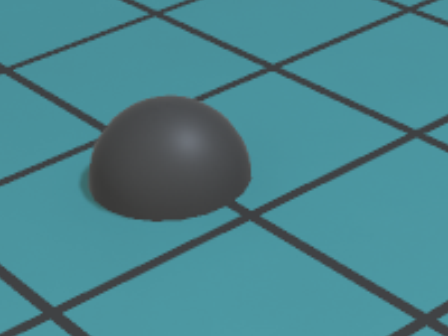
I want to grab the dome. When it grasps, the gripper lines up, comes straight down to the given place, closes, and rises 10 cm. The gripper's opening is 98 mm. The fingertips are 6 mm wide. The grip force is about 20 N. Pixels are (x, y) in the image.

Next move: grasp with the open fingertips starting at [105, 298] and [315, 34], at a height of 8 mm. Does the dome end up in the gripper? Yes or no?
No
